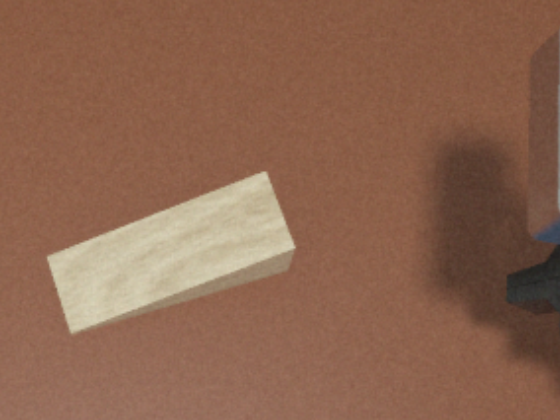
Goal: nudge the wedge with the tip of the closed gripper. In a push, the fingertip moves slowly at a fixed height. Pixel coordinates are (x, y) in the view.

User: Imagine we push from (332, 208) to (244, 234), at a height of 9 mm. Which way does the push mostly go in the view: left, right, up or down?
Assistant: left

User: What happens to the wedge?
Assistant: It slides along with almost no turn.
